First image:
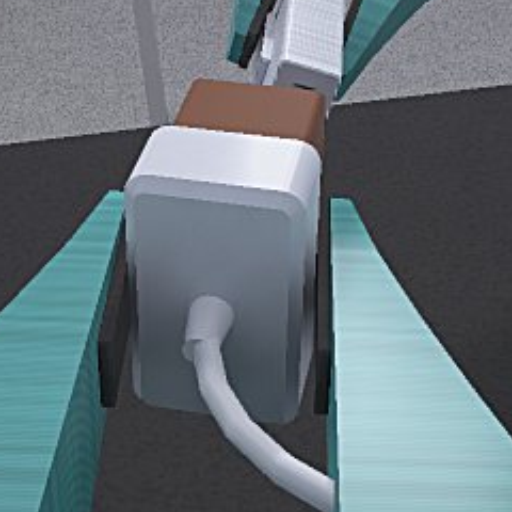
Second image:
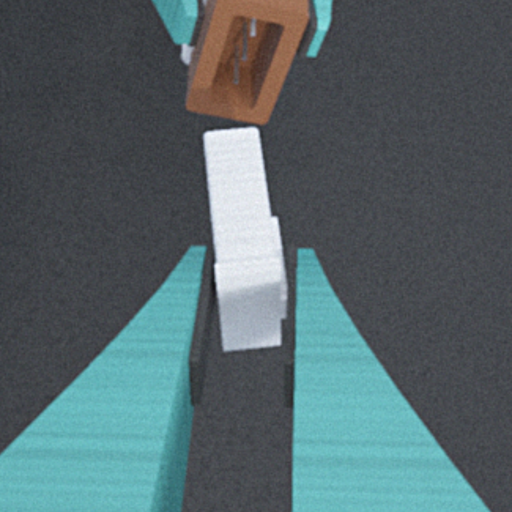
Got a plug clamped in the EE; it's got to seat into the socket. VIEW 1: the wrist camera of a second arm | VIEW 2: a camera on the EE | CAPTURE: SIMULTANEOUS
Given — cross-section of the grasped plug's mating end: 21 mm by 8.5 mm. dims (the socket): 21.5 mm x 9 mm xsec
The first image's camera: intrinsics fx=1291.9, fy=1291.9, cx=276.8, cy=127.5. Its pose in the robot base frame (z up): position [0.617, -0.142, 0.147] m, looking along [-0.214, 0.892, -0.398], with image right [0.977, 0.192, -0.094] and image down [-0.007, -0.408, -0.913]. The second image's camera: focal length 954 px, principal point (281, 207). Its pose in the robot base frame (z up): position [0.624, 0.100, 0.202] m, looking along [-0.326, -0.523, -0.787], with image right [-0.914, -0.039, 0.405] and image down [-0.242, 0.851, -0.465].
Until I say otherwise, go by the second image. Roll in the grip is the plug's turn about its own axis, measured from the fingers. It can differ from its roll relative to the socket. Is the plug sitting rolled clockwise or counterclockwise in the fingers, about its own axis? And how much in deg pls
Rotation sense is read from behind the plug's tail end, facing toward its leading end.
0.2 degrees clockwise
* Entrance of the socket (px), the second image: (244, 64)
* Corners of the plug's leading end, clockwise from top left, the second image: (203, 131), (257, 126), (259, 204), (211, 209)
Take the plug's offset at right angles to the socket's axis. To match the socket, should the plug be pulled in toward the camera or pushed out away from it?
Pulled in
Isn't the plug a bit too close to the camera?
No
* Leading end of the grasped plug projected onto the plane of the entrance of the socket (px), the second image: (235, 82)
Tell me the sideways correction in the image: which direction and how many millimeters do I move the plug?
Right, 1.4 mm
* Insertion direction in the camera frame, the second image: [-0.01, -0.79, 0.61]
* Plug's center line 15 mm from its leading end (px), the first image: (293, 78)
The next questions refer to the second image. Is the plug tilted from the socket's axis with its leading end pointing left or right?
Left
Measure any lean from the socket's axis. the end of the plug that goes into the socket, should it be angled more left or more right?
right
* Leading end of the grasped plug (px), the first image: (288, 133)
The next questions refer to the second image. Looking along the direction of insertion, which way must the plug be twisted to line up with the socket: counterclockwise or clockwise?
clockwise
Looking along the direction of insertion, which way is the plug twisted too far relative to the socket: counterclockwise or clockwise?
counterclockwise
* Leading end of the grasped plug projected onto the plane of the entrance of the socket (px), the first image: (259, 219)
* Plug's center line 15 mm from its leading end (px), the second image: (242, 245)
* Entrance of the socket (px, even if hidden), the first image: (256, 186)
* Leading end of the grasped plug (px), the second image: (233, 170)
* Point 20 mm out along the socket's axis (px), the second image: (242, 151)
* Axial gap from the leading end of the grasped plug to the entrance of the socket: 20.3 mm
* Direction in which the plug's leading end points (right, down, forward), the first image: [-0.06, 0.52, -0.85]
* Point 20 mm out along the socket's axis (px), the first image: (286, 103)
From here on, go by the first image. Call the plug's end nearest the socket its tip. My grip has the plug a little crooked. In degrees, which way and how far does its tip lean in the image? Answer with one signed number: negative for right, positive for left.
-6.8°
